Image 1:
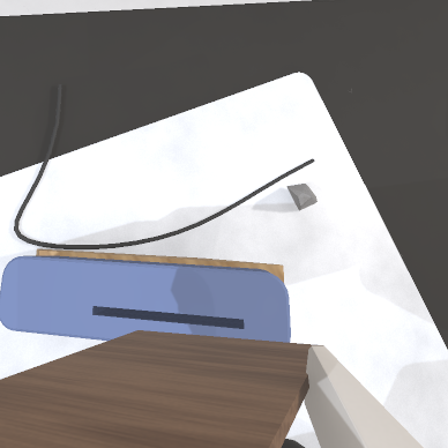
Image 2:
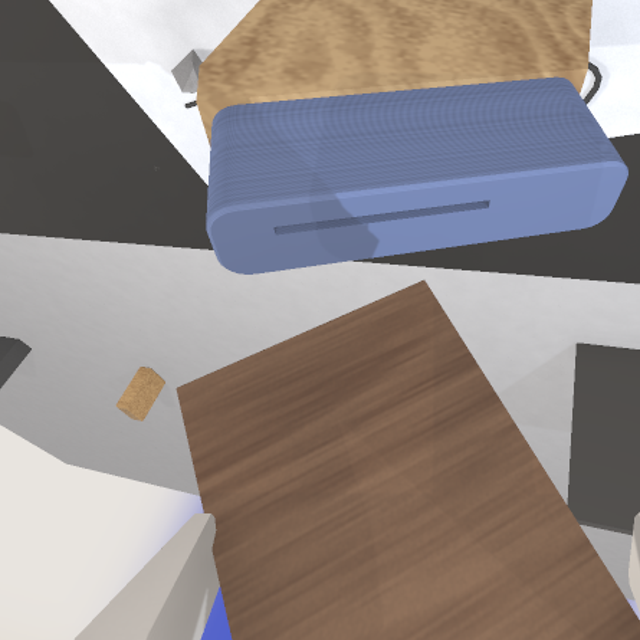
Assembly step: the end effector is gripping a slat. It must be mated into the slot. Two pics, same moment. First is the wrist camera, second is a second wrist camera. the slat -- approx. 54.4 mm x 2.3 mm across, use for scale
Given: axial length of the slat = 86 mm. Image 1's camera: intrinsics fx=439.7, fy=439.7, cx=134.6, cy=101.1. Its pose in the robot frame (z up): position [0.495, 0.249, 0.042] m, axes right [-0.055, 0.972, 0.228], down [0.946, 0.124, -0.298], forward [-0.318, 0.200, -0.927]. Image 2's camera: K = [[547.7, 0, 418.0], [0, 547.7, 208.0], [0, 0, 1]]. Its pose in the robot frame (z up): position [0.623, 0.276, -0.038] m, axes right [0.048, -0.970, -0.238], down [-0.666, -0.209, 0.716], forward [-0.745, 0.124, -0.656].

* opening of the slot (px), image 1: (165, 317)
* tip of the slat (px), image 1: (222, 341)
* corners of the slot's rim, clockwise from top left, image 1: (92, 305), (243, 319), (244, 329), (92, 314)
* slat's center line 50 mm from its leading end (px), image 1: (144, 390)
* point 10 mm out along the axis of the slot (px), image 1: (160, 320)
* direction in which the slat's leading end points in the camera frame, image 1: [0.47, 0.27, 0.84]
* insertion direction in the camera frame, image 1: [0.22, 0.32, 0.92]
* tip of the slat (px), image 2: (309, 332)
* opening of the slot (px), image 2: (385, 217)
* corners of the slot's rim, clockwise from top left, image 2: (273, 227), (490, 200), (488, 207), (275, 235)
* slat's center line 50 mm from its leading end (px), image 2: (417, 586)
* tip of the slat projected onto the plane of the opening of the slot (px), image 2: (300, 225)
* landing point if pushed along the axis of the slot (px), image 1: (225, 326)
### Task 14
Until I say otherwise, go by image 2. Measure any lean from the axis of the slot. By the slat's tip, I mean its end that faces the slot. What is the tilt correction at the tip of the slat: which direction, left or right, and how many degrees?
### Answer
Right, 15°
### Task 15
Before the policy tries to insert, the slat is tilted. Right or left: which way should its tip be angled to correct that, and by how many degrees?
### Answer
Right, 15 degrees
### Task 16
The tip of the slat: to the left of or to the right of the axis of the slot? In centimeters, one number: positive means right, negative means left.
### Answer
-2.12
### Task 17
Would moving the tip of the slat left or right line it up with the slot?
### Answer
right
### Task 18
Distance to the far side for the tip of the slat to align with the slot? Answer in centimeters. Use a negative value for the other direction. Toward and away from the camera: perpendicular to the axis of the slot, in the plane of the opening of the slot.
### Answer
0.21
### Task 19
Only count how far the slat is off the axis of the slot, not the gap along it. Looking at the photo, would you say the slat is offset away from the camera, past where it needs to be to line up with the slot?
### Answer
No
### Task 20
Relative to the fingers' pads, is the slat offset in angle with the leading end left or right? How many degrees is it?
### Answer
left, 27 degrees
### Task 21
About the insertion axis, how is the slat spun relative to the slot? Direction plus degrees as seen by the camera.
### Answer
CCW 3°
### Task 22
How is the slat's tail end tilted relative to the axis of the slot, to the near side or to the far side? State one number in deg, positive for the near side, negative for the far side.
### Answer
1
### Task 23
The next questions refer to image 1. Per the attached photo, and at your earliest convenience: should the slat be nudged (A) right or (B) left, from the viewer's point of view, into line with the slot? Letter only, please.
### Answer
B
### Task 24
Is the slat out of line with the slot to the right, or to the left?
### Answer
right
